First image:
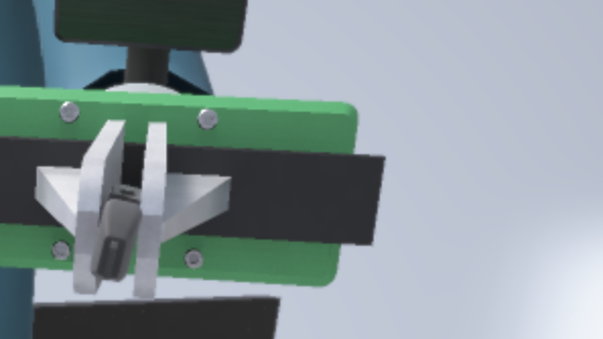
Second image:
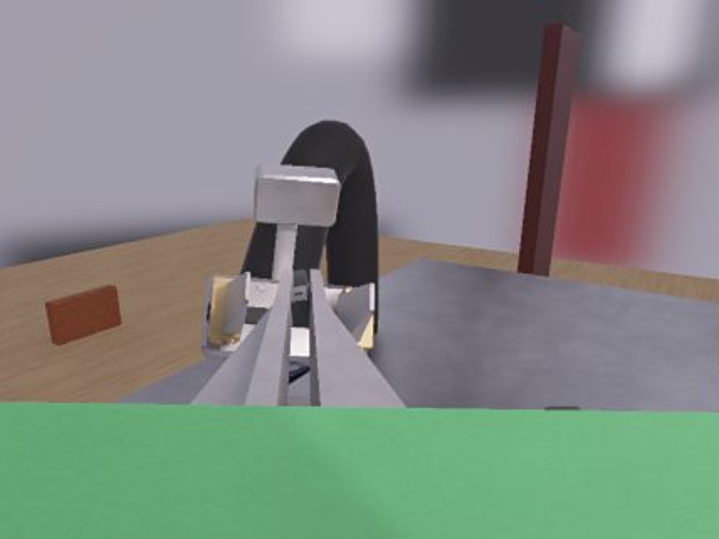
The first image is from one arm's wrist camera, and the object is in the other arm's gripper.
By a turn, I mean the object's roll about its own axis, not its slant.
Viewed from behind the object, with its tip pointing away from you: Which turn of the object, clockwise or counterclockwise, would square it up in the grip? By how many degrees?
10 deg clockwise

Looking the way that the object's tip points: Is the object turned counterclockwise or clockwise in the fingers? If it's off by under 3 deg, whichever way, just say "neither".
counterclockwise

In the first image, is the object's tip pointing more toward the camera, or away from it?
toward

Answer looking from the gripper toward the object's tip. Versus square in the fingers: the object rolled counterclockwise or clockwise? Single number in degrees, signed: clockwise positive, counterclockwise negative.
-10
